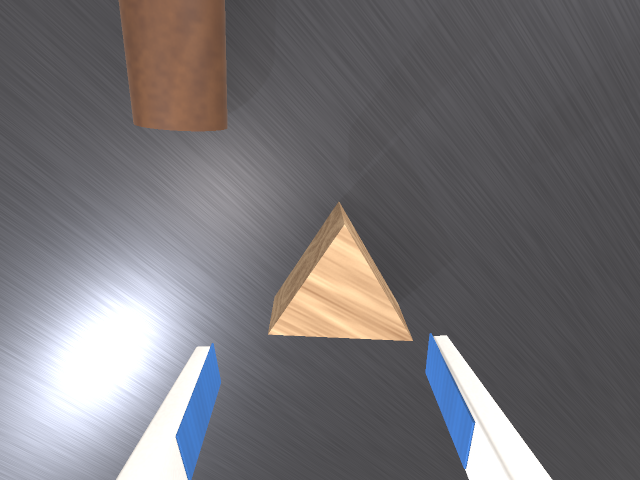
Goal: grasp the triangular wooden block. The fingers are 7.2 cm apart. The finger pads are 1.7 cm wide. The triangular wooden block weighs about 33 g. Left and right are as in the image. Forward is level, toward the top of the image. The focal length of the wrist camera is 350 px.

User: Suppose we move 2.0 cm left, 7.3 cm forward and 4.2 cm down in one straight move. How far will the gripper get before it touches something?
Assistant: About 7.8 cm
